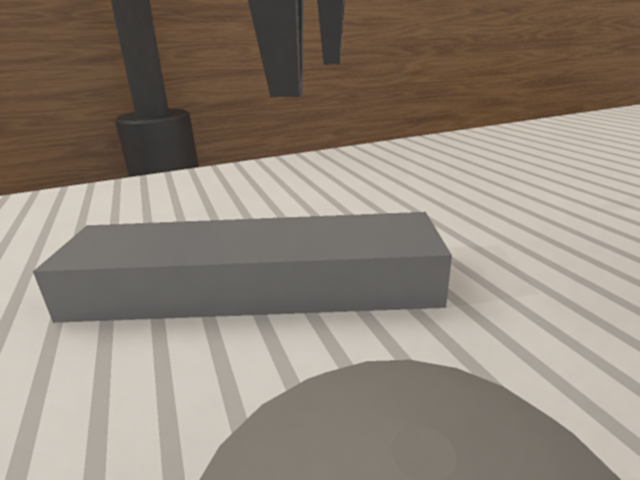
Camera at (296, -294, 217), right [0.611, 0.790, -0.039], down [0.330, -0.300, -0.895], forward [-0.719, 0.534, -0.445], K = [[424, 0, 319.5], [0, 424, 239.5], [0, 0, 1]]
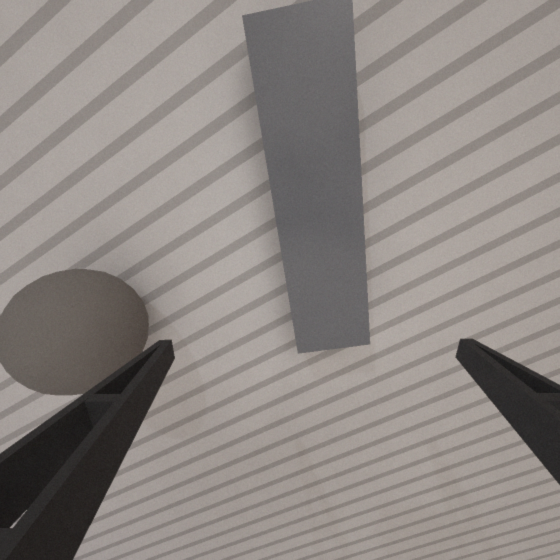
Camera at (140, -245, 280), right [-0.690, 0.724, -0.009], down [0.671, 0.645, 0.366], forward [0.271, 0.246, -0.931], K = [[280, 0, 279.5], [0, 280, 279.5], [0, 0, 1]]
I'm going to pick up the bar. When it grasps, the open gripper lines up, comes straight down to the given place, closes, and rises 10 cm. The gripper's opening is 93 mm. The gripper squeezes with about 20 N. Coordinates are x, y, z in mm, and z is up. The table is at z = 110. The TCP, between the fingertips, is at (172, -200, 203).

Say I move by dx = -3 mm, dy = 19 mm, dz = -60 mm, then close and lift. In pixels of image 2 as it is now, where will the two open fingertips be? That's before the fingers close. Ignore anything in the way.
(245, 299) and (417, 298)

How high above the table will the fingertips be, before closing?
33 mm

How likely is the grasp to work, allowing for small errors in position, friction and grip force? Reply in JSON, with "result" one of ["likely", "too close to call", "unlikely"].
{"result": "unlikely"}
